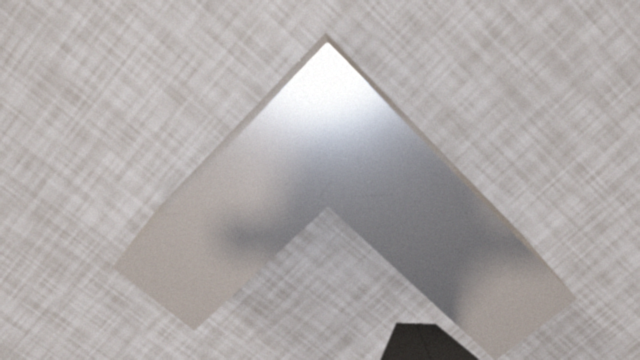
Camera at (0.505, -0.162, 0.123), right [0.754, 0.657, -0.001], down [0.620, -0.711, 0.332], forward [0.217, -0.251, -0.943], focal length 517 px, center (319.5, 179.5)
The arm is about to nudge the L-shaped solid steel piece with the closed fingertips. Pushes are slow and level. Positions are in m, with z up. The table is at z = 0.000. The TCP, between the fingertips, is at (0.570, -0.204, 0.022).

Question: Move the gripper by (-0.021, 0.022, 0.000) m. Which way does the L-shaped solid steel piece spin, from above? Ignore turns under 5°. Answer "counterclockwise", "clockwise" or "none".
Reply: counterclockwise

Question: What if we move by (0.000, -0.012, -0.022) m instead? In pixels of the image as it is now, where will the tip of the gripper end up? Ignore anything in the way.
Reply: (370, 318)

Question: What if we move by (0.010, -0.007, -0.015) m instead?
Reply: (412, 342)
